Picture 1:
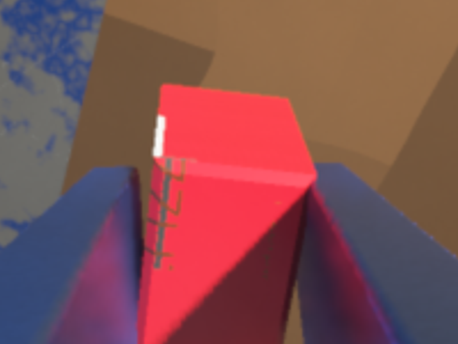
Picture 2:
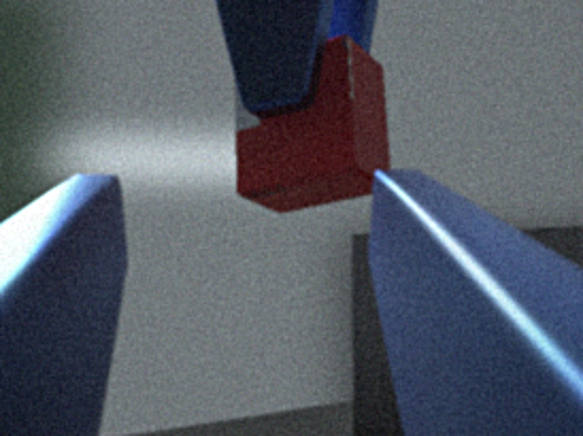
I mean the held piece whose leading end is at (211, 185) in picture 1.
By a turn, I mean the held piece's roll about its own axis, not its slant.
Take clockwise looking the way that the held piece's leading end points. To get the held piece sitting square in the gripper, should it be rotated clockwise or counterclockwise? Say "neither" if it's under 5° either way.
Counterclockwise
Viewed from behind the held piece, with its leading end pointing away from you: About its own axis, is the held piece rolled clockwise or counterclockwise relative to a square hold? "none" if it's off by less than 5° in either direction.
Clockwise
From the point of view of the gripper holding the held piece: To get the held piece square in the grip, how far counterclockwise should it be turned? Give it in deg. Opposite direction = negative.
8.4
